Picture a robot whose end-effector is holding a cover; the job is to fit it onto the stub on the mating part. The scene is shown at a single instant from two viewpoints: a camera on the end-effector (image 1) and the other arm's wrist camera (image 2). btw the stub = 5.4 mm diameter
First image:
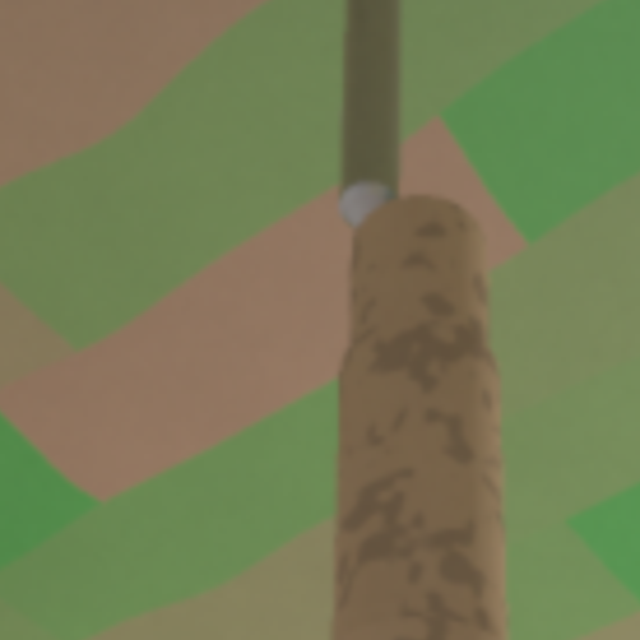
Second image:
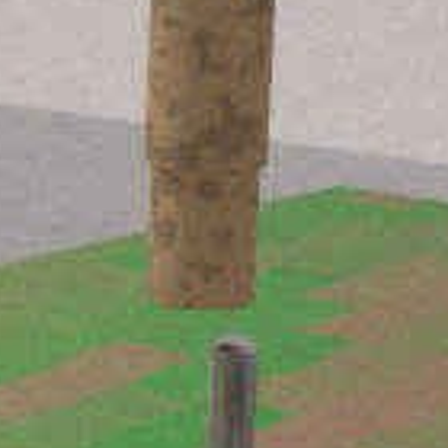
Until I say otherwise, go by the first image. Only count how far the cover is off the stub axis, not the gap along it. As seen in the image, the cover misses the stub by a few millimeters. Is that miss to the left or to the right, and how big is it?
To the right, 4.4 mm
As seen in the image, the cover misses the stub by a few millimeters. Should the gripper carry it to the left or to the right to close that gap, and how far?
To the left, 4.4 mm
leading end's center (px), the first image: (419, 248)
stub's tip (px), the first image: (369, 213)
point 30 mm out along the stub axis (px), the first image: (364, 468)
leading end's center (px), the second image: (200, 299)
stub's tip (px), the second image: (234, 340)
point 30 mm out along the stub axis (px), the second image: (247, 71)
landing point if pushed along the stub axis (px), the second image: (198, 343)
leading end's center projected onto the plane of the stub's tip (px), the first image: (419, 209)
